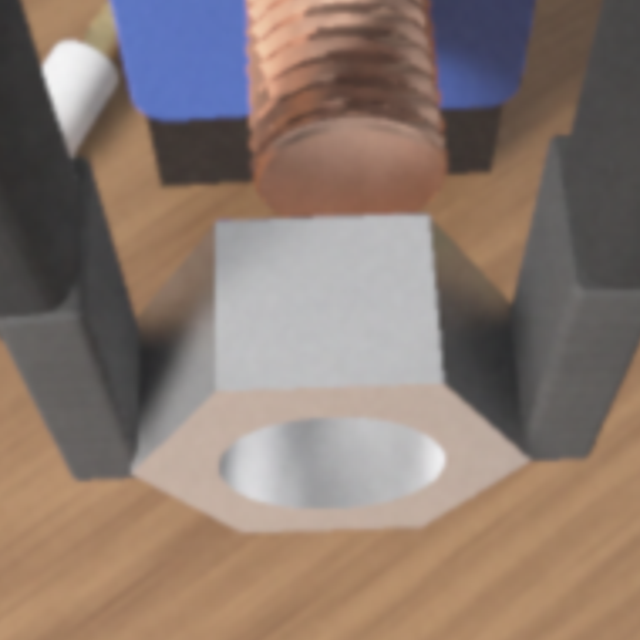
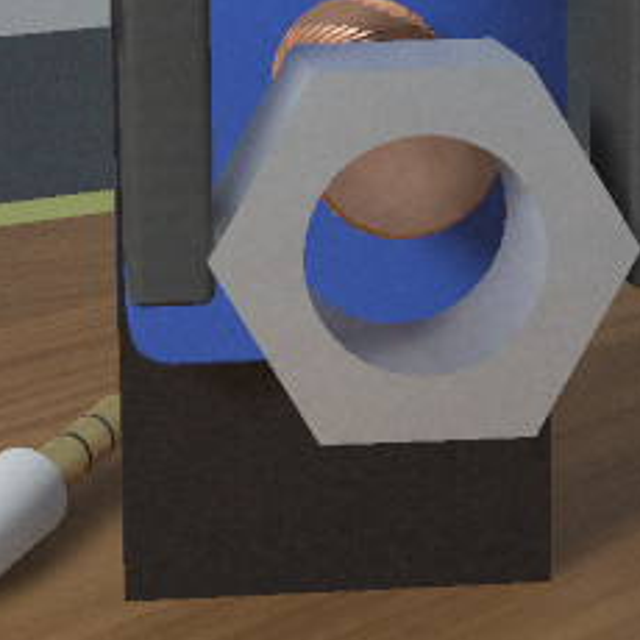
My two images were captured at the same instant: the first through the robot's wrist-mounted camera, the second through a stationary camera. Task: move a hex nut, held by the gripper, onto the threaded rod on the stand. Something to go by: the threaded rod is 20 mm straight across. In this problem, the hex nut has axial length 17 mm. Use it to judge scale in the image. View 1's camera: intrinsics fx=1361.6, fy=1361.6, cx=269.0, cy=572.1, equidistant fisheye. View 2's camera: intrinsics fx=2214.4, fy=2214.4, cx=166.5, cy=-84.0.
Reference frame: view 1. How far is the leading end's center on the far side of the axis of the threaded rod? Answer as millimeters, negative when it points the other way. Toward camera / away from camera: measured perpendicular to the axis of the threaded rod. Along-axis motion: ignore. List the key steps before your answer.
View 1: leading end at (324, 307), threaded rod at (350, 182)
View 2: leading end at (394, 212), threaded rod at (405, 144)
Let g be the gap along the axis, d the offset away from view 1's camera, and s the offset to the right in view 1
s ≈ -3.3 mm
In view 1 it looks 12.0 mm out along the axis: 0.83 g + 0.55 d + 0.01 s = 12.0
In view 2 it looks 4.3 mm out along the axis: 0.28 g + 0.8 d + 0.54 s = 4.3
Solving: g = 12.3 mm, d = 3.3 mm
Final answer: 3.3

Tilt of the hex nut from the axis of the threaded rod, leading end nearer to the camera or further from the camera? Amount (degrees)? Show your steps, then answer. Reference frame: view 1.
If it were straight, the hex nut would be seen about 62° from end-on
It's seen about 59° from end-on
Its rear end leans 62 - 59 = 3° nearer to the camera, so its leading end points further from the camera
Final answer: 3° further

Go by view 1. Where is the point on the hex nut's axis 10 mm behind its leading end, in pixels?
(328, 398)

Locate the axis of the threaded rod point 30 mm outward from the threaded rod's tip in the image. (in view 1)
(368, 461)

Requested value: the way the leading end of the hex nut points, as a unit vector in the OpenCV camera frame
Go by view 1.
[-0.02, -0.94, 0.33]

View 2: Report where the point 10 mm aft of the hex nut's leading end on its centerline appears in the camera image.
(412, 237)

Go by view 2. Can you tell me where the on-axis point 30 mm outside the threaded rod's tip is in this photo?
(466, 225)

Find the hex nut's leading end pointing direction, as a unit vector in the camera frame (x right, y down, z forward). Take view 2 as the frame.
[-0.05, -0.09, 0.99]

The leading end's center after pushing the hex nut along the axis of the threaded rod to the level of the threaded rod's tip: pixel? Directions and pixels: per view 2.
(373, 180)

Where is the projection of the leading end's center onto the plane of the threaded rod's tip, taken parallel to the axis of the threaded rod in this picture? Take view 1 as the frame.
(319, 202)

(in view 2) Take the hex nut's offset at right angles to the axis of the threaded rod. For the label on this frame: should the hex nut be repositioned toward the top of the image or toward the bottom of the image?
Top

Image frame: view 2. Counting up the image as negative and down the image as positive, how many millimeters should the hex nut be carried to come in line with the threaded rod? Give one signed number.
-3.5 mm
